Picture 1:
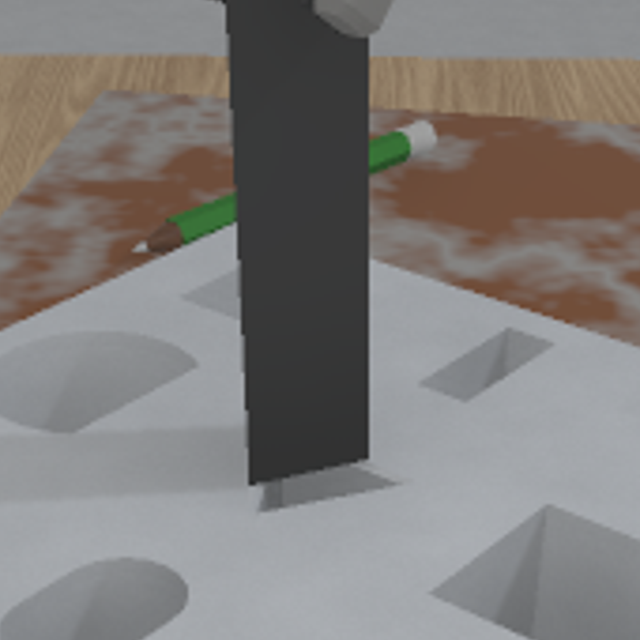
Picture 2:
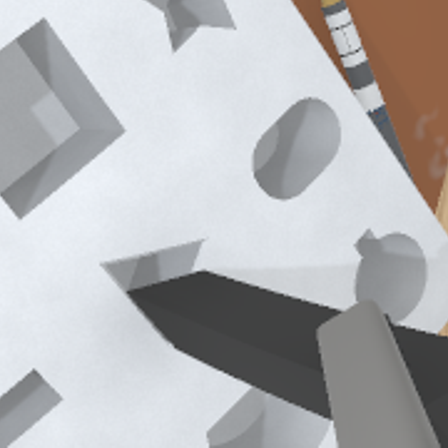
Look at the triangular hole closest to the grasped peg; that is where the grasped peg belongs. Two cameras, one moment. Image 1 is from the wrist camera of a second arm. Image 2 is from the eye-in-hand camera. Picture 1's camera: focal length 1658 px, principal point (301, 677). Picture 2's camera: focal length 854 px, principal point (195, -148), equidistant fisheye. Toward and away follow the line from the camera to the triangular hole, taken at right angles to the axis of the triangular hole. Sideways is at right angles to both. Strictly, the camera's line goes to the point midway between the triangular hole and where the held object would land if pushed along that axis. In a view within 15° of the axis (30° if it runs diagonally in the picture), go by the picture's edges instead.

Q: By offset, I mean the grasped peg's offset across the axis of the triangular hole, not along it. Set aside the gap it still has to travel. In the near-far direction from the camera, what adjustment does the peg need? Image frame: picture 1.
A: Move it nearer the camera.
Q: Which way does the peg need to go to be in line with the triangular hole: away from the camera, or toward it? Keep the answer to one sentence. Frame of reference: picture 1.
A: It needs to go toward the camera.
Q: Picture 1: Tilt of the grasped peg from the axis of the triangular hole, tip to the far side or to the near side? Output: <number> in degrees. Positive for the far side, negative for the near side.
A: -1
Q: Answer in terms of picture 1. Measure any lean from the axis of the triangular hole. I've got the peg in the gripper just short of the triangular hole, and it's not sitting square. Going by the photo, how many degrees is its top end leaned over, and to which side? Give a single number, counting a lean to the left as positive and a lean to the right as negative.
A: 2°
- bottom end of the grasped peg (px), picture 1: (296, 456)
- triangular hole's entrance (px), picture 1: (314, 473)
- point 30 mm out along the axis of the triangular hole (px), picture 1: (316, 310)
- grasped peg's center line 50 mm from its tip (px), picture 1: (287, 171)
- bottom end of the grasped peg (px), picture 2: (169, 304)
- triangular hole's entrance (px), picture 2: (160, 283)
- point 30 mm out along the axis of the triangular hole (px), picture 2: (222, 306)
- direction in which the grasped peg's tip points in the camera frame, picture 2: [-0.50, 0.24, 0.83]
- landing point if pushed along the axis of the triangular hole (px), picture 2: (168, 303)
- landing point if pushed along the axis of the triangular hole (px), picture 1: (296, 458)
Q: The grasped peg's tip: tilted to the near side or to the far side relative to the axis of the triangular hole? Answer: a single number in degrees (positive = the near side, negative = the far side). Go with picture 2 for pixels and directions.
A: 2
